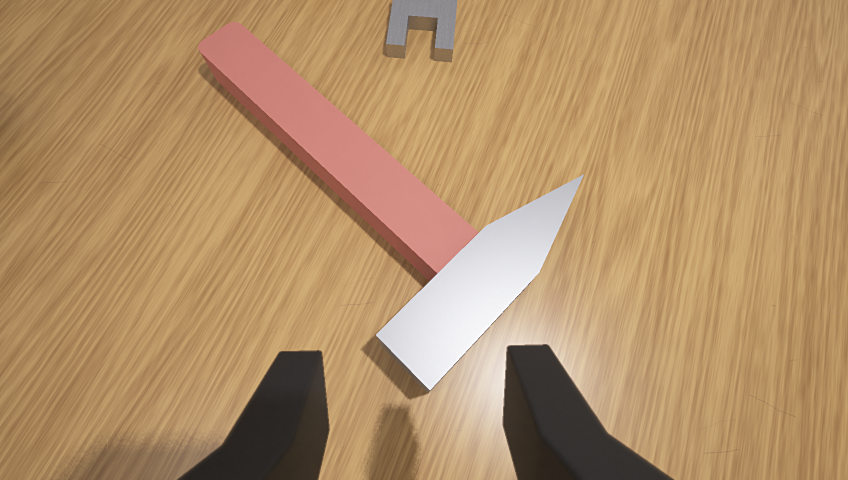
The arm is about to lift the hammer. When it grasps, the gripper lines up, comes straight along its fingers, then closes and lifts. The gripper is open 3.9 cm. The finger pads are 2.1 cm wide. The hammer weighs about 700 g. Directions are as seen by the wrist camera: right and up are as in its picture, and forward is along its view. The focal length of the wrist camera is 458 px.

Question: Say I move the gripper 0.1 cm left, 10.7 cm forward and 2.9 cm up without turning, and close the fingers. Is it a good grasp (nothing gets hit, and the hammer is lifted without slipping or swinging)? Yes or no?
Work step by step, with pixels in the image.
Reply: Open fingertips: (374, 250) and (460, 248)
Their height above the table: 1.7 cm
Way in: a finger hits the hammer at (487, 293).
Answer: No

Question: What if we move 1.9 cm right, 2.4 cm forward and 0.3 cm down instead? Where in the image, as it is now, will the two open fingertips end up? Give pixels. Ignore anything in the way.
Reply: (416, 372) and (559, 368)

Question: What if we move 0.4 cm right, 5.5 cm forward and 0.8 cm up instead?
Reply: (371, 315) and (486, 312)

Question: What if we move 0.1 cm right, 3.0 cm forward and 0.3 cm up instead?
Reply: (351, 345) and (489, 342)
